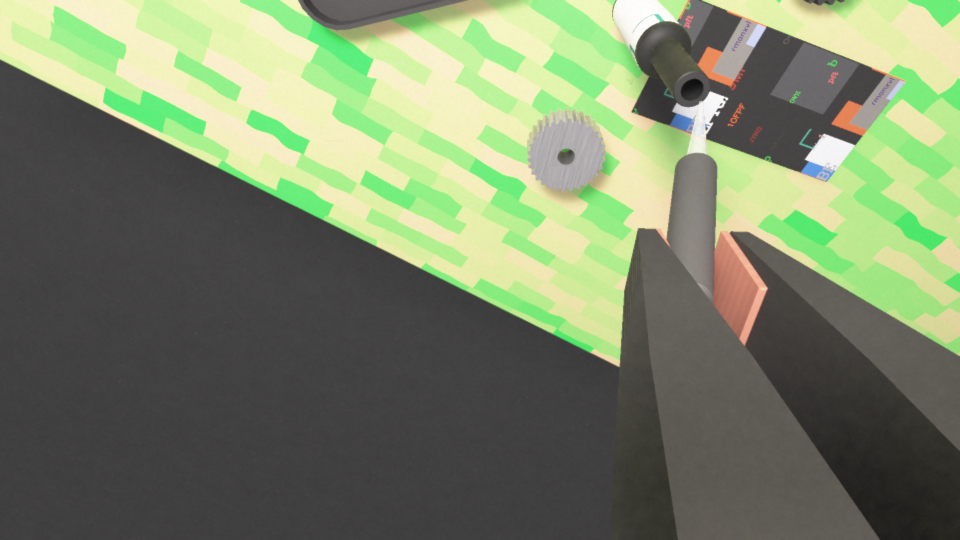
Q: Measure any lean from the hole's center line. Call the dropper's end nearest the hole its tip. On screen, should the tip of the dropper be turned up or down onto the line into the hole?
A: down
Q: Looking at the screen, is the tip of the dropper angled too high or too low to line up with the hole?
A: Too high
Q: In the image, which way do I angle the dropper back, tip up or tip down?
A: Tip down
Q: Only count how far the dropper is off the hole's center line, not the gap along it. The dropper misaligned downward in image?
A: Yes
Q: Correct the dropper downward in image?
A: No
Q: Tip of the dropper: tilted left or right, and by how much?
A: Right by 14°
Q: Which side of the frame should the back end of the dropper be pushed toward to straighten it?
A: Right
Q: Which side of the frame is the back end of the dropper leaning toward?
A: Left
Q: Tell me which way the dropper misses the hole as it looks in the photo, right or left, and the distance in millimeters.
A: Right, 2.4 millimeters
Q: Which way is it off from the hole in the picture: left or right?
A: Right
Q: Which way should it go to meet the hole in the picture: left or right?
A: Left
